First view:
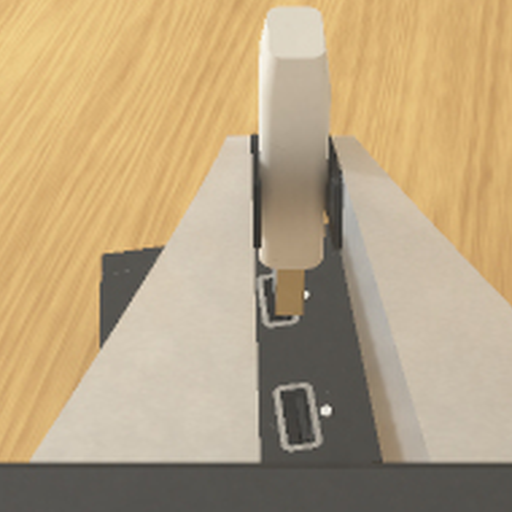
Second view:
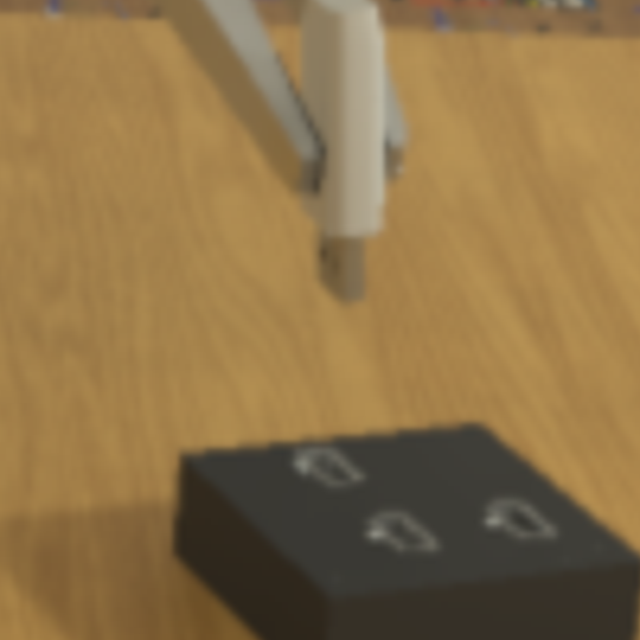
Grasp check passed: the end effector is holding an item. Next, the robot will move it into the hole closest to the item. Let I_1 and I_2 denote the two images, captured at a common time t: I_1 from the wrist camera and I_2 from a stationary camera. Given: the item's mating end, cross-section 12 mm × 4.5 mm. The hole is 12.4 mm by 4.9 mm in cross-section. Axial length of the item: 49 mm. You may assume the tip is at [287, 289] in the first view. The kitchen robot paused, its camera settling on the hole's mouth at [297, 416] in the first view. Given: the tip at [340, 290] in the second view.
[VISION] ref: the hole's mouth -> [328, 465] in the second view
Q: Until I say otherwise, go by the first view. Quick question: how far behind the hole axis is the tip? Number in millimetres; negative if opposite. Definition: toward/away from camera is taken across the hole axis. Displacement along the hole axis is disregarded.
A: 0

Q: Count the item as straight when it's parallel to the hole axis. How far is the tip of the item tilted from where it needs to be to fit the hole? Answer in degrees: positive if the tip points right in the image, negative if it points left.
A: -6°

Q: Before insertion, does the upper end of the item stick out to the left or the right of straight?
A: right

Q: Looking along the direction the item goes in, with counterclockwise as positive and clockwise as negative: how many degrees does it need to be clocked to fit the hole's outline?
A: 5°

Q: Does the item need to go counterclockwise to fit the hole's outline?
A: Yes
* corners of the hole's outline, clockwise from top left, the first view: [279, 391], [306, 387], [316, 442], [288, 446]
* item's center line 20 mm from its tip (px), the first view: [290, 193]
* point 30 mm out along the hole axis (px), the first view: [284, 292]
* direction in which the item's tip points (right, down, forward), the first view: [0.00, 0.83, 0.55]
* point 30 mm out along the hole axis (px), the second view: [344, 296]
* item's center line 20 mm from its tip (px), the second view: [341, 173]
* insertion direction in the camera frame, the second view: [-0.07, 0.82, 0.56]
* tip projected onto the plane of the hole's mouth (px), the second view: [324, 465]
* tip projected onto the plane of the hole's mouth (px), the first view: [300, 417]
